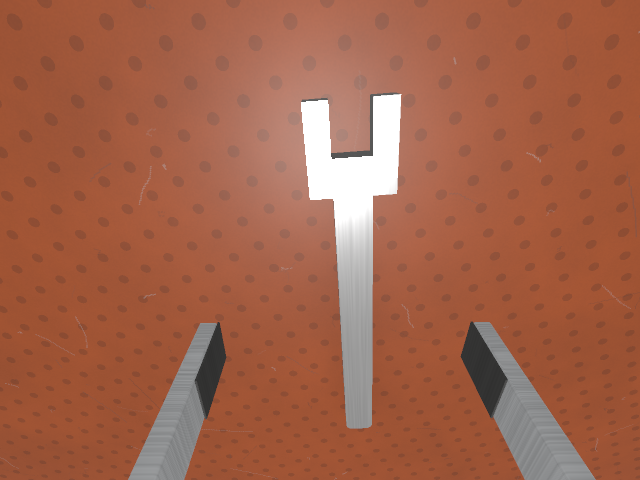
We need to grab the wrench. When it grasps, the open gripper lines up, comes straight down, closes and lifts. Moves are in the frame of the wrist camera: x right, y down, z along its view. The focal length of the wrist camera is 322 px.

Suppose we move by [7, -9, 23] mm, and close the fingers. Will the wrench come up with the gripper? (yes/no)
no

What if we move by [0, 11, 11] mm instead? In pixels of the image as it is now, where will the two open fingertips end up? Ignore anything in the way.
[231, 358] and [453, 357]

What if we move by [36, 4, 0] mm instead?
[315, 351] and [557, 350]
